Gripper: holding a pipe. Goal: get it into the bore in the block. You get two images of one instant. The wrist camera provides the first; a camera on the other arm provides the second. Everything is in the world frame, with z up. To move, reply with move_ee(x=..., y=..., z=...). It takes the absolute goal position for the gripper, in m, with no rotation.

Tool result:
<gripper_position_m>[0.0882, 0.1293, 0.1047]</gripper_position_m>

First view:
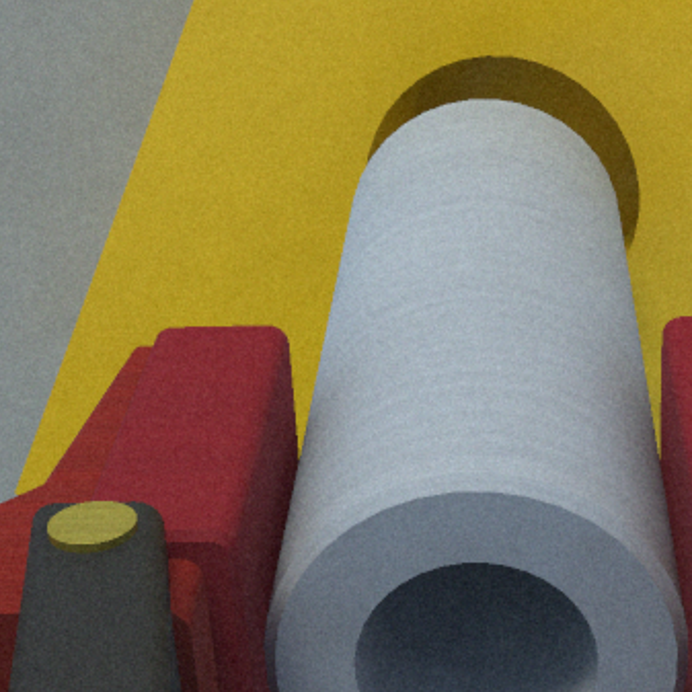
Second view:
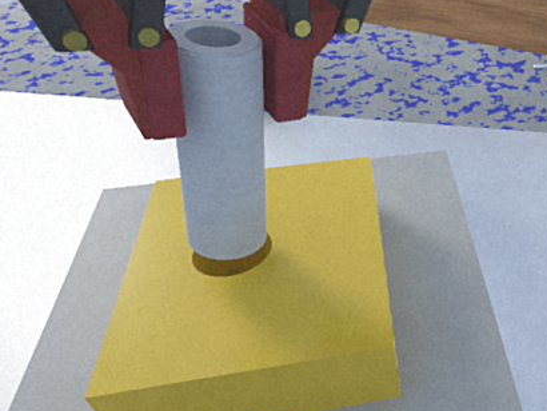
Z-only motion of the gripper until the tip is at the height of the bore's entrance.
move_ee(x=0.0882, y=0.1293, z=0.0971)
